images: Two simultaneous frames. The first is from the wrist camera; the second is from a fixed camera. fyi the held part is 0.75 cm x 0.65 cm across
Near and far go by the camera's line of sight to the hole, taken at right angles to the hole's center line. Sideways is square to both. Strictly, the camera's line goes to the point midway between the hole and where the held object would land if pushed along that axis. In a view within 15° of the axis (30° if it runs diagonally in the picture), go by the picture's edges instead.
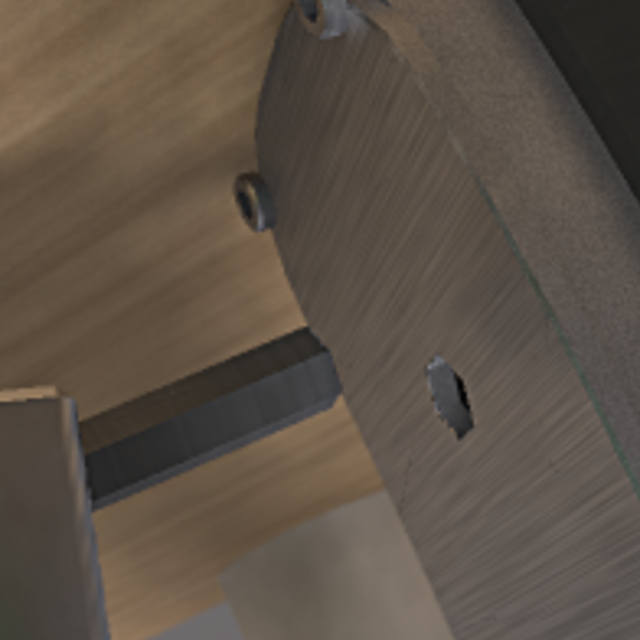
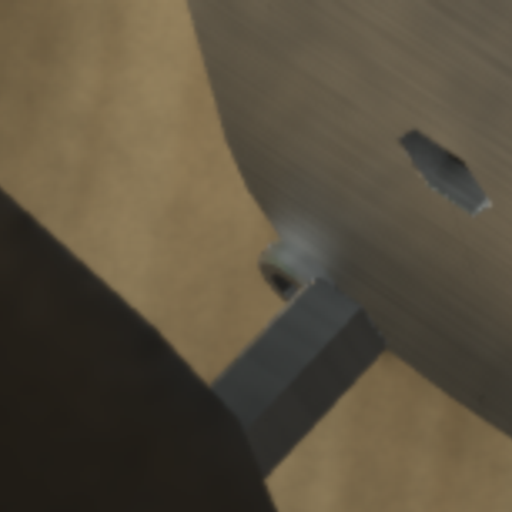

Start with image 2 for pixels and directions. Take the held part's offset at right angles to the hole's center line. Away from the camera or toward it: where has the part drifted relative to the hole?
Away from it
